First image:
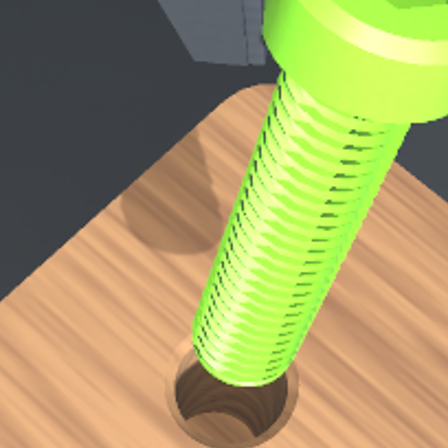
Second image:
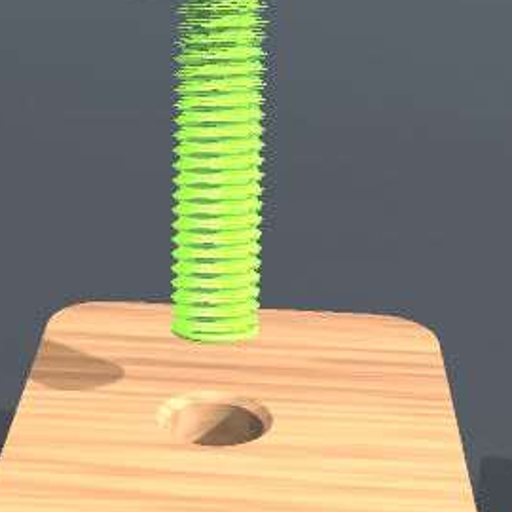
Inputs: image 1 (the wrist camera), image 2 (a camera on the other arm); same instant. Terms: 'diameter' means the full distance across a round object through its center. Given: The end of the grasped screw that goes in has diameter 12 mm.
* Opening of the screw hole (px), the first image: (232, 383)
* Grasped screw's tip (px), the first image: (243, 340)
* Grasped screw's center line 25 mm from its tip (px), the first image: (298, 210)
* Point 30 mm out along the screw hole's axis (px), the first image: (257, 287)
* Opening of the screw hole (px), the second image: (214, 417)
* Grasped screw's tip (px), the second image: (214, 333)
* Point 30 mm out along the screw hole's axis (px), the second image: (222, 210)
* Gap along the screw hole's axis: 12.3 mm
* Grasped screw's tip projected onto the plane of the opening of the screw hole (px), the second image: (211, 414)
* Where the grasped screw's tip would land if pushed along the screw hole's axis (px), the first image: (234, 375)

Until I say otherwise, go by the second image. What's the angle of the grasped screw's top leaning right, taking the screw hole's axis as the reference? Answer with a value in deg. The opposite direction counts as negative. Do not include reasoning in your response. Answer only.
-1

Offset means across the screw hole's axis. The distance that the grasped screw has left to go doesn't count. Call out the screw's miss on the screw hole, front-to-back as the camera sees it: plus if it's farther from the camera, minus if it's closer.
+0.8 mm

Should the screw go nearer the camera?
Yes

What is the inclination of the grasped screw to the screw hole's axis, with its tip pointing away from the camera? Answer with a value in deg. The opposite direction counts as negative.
-12
